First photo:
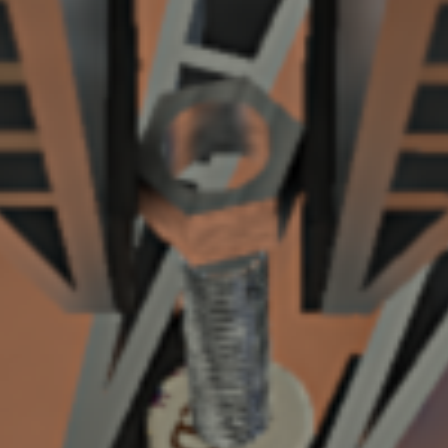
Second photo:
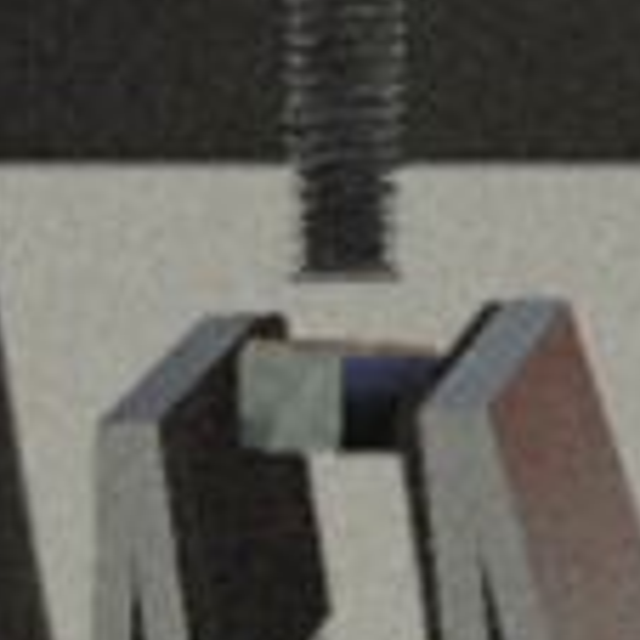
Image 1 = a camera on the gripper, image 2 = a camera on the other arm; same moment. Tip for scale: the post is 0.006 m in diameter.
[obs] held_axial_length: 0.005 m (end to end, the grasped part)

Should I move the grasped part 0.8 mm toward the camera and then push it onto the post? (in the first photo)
Not yet. Tilt the grasped part's rear end 3° right, pivoting on its leading end. Then make that move, and slide it straight on.

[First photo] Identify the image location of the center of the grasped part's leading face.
[223, 198]

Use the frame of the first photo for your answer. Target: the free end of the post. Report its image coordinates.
[222, 238]

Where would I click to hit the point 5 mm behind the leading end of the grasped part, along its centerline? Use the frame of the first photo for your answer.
[216, 146]

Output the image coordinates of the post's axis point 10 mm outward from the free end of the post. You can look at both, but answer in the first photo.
[218, 132]

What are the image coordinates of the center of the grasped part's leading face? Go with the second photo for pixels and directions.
[341, 343]

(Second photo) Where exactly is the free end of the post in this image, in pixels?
[345, 282]

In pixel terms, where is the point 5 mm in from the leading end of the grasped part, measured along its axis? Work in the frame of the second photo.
[338, 445]

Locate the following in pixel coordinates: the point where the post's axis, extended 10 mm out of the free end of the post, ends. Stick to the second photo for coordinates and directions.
[345, 487]

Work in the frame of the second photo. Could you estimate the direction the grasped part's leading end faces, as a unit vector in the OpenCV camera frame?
[0.04, -0.98, -0.20]

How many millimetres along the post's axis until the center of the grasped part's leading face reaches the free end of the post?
2.9 mm

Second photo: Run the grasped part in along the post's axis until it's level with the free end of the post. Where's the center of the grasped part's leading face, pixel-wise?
[341, 282]

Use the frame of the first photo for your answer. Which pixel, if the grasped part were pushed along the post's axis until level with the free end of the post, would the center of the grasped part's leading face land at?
[224, 228]
